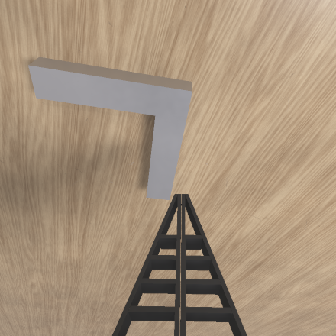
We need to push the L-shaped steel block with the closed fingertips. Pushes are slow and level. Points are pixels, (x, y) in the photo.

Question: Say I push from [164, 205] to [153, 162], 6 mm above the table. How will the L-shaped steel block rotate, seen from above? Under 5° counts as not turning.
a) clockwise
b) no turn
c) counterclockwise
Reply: b
